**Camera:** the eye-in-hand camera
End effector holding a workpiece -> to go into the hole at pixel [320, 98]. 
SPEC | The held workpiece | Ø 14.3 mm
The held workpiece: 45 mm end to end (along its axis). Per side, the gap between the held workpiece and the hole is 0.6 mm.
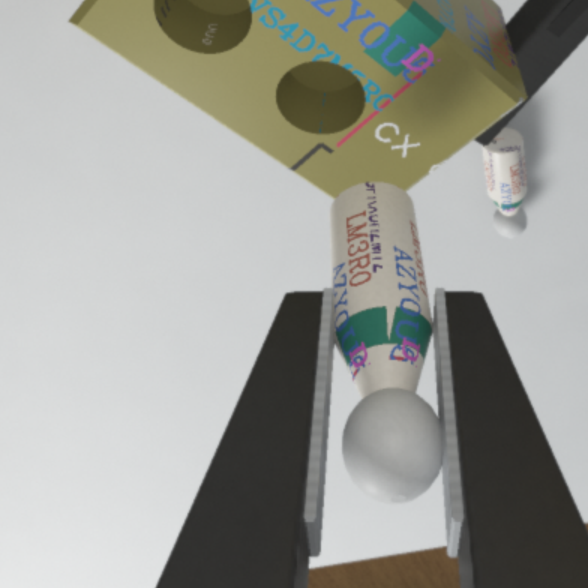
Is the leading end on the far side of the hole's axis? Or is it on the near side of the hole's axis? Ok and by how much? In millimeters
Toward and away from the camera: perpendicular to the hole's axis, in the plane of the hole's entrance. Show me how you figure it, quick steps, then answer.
Leading end at (371, 210), hole at (320, 98)
Gap along the axis ≈ 12.4 mm
Pushed straight in, it lands at (372, 162)
Its miss has a component of 59.7 px to the far side
Scale that way ≈ 4.44 px/mm
Offset = 59.7 / 4.44 = 13.4 mm
So: 13.4 mm to the far side
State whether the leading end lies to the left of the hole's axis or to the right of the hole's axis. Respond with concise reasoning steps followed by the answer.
Leading end at (371, 210), hole at (320, 98)
Gap along the axis ≈ 12.4 mm
Pushed straight in, it lands at (372, 162)
Its miss has a component of 56.2 px right
Scale that way ≈ 5.64 px/mm
Offset = 56.2 / 5.64 = 10.0 mm
So: Right
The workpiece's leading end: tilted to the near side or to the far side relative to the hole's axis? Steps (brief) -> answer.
Leading end at (371, 210)
30 mm back along its center line: (387, 375)
If it were straight, that would be at (368, 370)
The difference has a component of 5.1 px to the far side
At about 4.51 px/mm, that's 5.1 / 4.51 = 1.1 mm
Its rear end leans asin(1.1 / 30) = 2° that way, so its leading end points to the near side
So: Near side
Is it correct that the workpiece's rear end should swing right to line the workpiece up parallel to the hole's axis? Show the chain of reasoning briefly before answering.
Leading end at (371, 210)
30 mm back along its center line: (387, 375)
If it were straight, that would be at (368, 370)
The difference has a component of 19.1 px right
At about 7.47 px/mm, that's 19.1 / 7.47 = 2.6 mm
Its rear end leans asin(2.6 / 30) = 5° that way, so its leading end points left
So: No
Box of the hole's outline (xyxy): [275, 61, 365, 134]
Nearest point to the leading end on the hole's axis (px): (314, 144)
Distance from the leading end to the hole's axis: 16.7 mm
